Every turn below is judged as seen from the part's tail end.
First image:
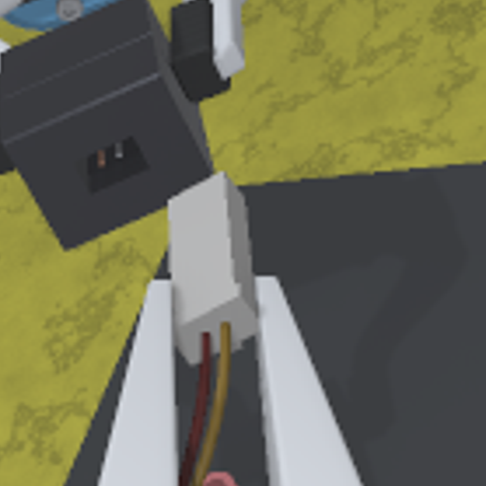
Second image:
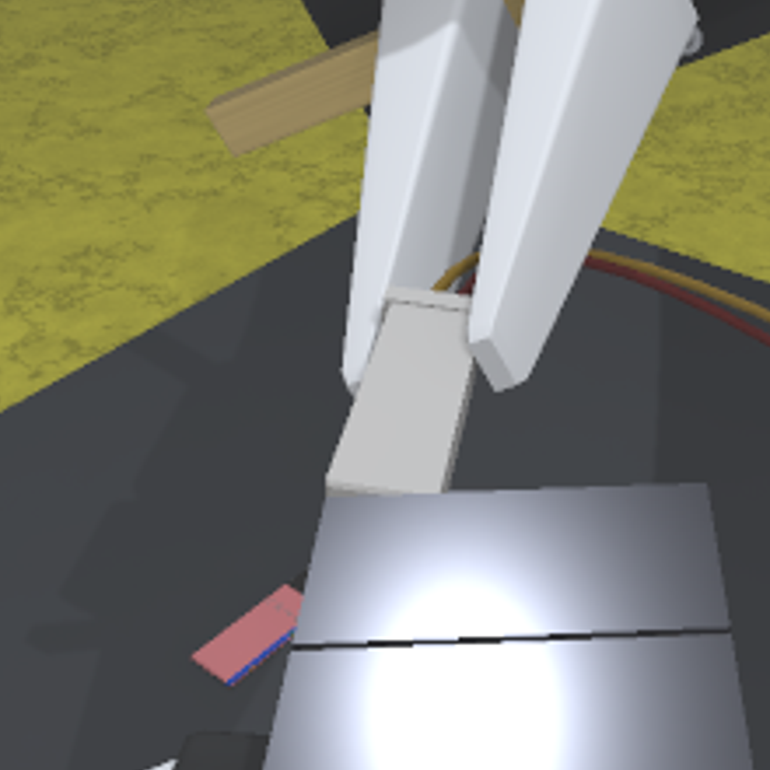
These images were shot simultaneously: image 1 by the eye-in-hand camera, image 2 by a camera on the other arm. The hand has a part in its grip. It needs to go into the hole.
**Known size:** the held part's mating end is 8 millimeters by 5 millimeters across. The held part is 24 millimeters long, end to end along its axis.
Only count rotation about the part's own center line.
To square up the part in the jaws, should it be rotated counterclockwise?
no

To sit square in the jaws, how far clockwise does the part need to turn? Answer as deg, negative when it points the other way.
31
